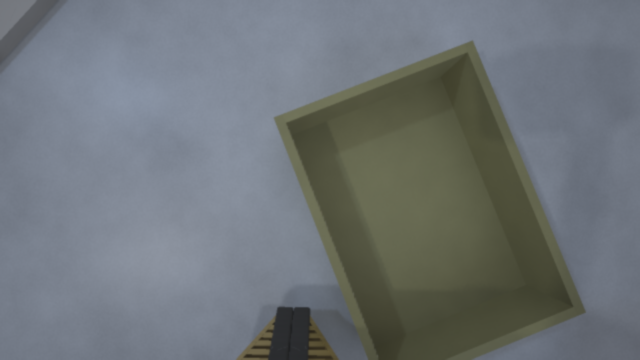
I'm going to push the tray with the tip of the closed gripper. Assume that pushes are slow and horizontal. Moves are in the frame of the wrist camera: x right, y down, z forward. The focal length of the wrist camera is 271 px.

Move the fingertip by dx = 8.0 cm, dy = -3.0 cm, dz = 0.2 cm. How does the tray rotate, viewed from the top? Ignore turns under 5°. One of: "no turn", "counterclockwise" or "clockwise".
counterclockwise
